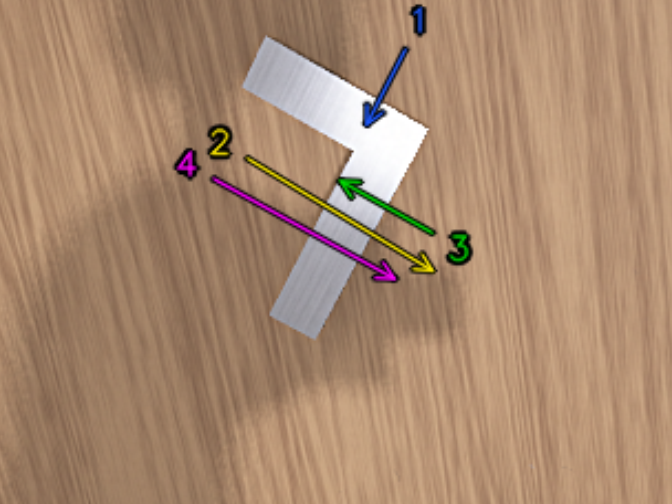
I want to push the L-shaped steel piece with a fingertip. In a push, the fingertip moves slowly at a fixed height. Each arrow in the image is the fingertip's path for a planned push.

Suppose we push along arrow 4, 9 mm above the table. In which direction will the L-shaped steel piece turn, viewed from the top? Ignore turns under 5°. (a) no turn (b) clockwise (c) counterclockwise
c
